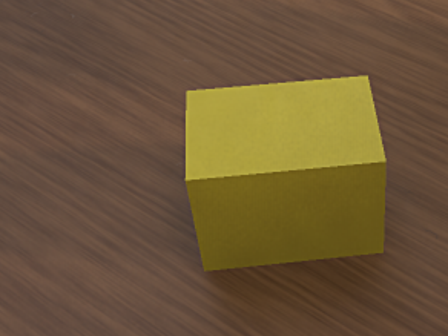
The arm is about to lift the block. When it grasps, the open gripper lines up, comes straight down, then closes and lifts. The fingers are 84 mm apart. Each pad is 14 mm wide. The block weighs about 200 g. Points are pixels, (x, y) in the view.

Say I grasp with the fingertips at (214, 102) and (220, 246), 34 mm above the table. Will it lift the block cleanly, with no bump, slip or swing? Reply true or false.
true
